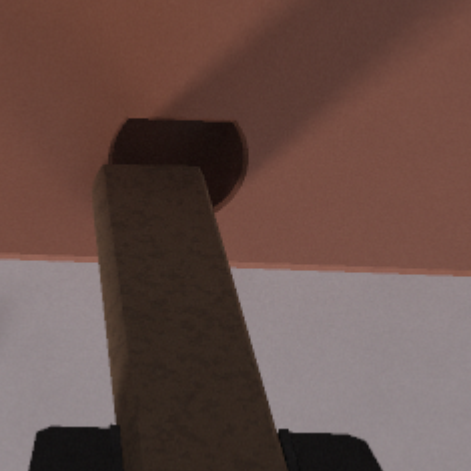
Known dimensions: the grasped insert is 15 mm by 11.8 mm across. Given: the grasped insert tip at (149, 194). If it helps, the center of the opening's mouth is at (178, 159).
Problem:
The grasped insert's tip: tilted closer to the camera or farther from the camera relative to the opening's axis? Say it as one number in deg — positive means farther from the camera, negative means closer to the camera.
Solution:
-2.7
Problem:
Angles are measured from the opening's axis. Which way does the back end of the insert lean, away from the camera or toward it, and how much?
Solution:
Away from the camera, 2.7 degrees.
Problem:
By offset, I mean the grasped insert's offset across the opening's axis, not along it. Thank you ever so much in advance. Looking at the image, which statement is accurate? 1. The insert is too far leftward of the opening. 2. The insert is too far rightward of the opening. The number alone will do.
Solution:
1
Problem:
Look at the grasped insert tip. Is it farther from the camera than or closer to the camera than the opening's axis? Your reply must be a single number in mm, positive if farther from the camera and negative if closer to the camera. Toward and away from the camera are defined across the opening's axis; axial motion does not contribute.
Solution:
3.7
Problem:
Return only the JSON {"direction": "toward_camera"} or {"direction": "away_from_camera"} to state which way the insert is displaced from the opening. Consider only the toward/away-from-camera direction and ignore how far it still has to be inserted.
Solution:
{"direction": "away_from_camera"}
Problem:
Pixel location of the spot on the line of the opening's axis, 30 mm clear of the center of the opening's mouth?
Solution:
(209, 273)
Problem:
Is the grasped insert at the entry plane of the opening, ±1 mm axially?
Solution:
yes
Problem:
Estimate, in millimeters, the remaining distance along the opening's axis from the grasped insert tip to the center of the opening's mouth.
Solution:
0.5 mm
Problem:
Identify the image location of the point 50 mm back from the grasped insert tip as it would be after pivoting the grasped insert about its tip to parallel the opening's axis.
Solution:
(196, 426)
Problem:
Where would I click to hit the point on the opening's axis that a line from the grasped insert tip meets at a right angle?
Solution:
(178, 161)
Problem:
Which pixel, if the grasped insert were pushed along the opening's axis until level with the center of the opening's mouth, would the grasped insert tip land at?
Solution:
(148, 192)
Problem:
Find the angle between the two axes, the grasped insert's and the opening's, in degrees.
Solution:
2.7°
